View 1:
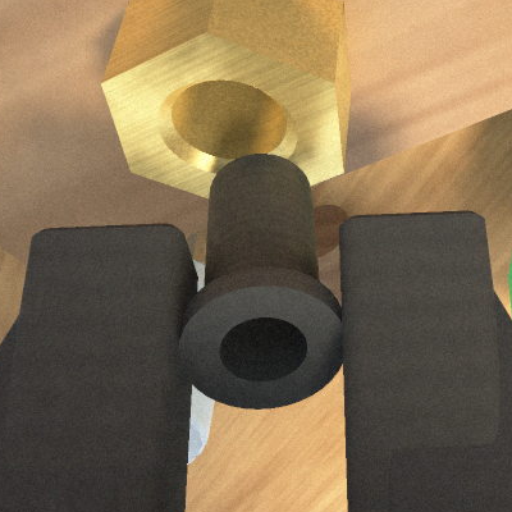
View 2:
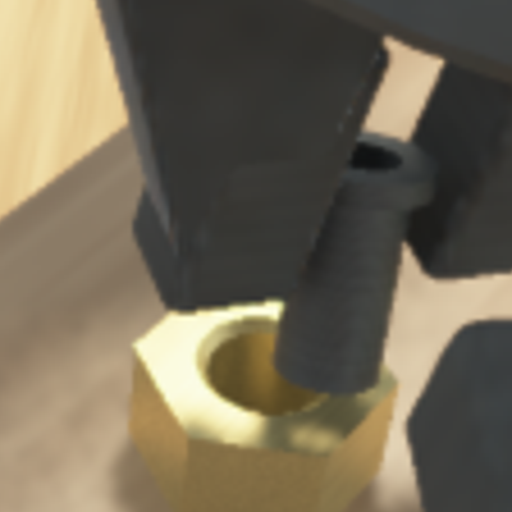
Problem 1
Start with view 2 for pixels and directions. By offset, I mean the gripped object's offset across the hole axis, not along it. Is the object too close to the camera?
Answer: Yes.
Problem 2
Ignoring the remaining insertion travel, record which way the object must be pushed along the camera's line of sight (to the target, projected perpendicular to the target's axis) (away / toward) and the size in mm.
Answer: Away, 2.5 mm
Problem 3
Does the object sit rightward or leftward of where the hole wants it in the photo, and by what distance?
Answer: Rightward, 4.7 mm
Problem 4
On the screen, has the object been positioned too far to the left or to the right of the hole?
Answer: It has been positioned too far to the right.
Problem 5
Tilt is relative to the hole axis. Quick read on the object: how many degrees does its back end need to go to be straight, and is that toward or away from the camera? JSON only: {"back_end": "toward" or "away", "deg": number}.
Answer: {"back_end": "toward", "deg": 17}
